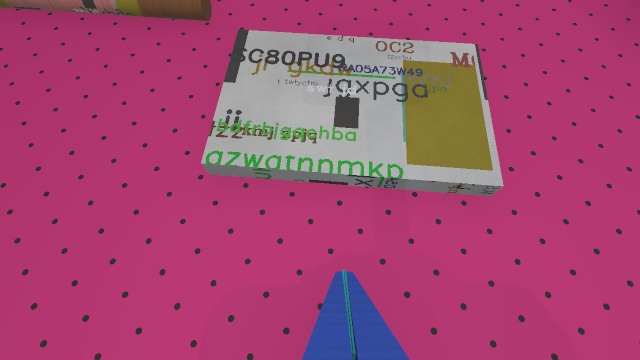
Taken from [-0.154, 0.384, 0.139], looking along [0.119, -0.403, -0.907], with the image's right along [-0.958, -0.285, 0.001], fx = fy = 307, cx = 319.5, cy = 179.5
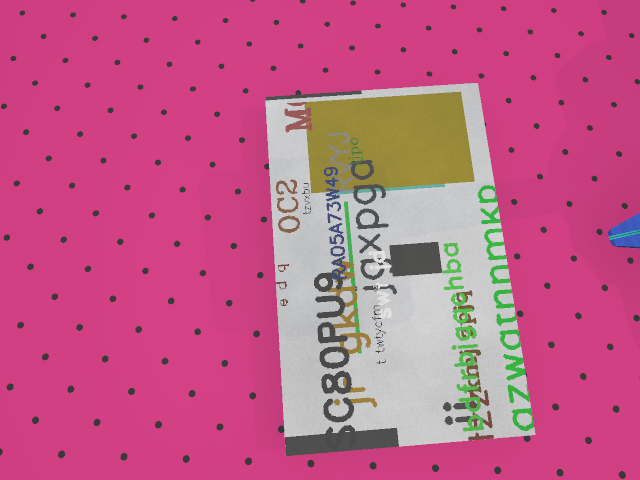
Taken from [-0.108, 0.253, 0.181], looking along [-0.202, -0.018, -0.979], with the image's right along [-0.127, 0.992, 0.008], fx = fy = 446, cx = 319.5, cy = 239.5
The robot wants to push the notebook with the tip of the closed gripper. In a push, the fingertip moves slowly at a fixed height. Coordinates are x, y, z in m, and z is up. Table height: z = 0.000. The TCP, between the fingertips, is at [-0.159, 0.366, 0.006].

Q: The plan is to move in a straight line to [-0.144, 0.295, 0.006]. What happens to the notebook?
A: It slides along with almost no turn.
